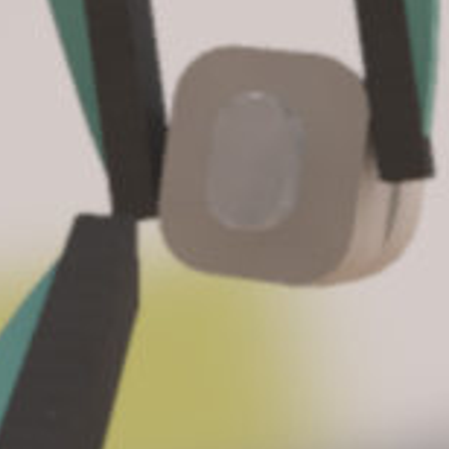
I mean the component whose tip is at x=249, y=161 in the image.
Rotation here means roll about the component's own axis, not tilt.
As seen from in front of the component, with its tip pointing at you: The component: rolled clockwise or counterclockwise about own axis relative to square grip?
Clockwise
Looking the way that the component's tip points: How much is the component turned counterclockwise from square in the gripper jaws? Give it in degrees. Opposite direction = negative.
15
